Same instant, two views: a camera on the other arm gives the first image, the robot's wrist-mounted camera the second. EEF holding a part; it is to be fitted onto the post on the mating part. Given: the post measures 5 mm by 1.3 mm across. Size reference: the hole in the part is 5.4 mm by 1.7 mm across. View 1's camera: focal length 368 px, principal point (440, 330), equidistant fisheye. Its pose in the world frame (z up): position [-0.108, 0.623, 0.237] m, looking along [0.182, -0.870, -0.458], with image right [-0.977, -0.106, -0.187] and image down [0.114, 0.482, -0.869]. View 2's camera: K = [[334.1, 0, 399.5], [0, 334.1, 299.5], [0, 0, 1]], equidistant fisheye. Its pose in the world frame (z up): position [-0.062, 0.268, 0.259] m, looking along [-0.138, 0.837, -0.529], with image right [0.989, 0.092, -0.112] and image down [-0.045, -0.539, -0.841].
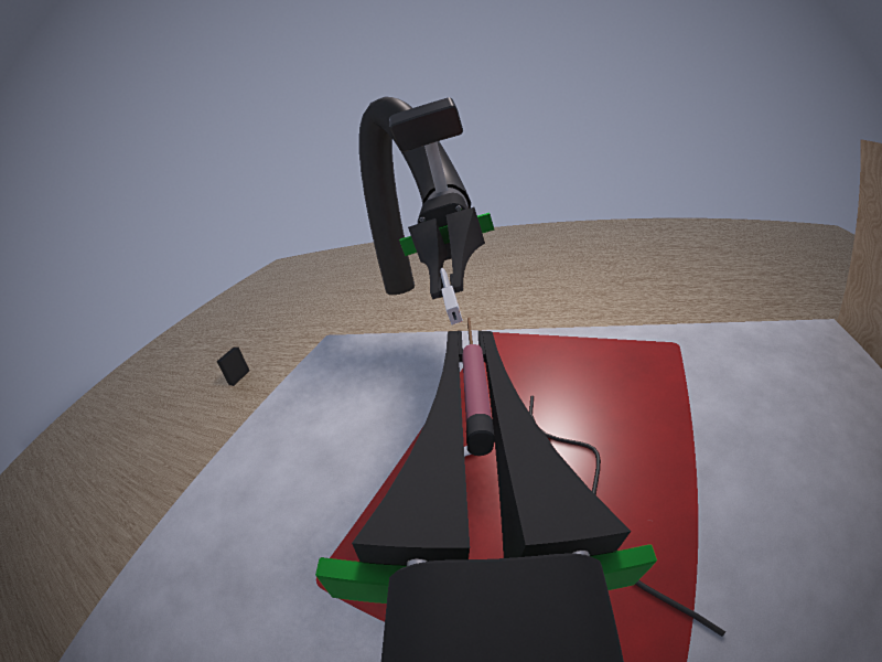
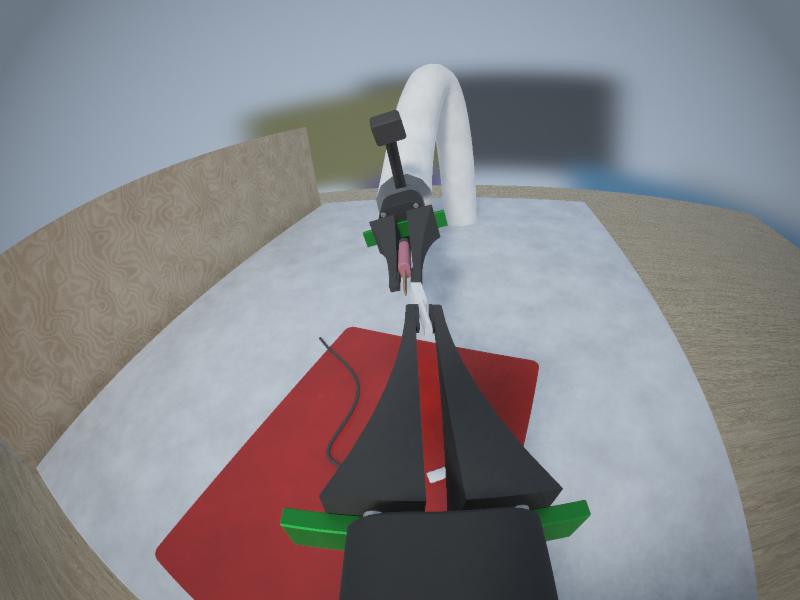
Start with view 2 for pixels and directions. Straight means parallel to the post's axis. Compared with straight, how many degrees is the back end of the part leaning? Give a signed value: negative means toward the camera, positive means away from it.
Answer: -5°
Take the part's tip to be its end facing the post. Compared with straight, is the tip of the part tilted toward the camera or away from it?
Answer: The tip is tilted 5° away from the camera.
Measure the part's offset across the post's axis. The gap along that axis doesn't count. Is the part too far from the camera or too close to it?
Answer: Too close to the camera, by 3.3 mm.
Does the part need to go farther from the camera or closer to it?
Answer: Farther from the camera, by 3.3 mm.
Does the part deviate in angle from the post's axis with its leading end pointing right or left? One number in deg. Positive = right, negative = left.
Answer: -5
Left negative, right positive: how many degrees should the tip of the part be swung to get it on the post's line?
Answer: 5°
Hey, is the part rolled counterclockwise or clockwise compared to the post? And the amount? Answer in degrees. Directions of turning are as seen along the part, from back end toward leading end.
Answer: Clockwise, 17°
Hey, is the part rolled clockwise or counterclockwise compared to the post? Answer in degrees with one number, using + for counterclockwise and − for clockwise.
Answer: -17
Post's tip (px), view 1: (468, 321)
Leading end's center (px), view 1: (454, 316)
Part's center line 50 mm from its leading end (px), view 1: (444, 276)
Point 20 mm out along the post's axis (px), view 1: (466, 304)
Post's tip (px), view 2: (405, 292)
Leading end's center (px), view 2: (415, 289)
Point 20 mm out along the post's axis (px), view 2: (405, 309)
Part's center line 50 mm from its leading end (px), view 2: (428, 329)
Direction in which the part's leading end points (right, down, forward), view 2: [-0.08, -0.42, 0.91]
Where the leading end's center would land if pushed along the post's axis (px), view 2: (415, 287)
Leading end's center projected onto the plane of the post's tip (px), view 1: (454, 318)
